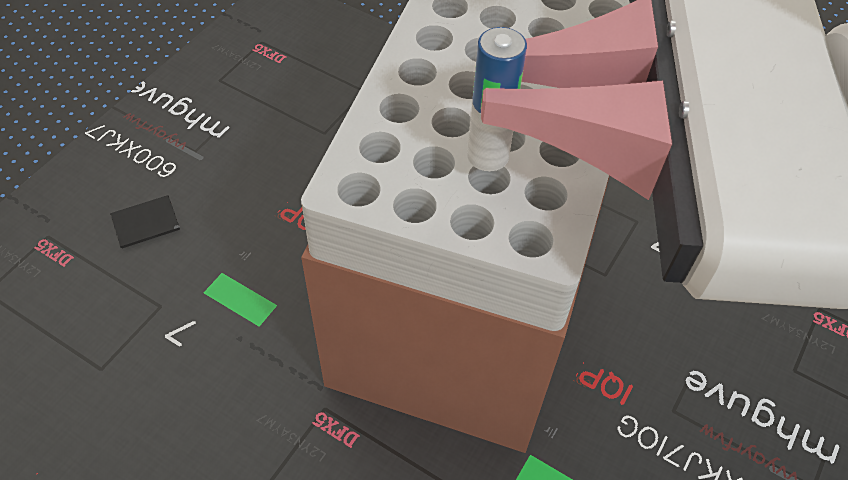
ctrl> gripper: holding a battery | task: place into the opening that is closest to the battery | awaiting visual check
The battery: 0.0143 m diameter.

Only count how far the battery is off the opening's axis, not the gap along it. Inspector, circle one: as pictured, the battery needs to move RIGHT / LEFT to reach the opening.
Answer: Right

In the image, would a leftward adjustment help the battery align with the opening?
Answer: No

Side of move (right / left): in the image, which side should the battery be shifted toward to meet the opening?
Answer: Right
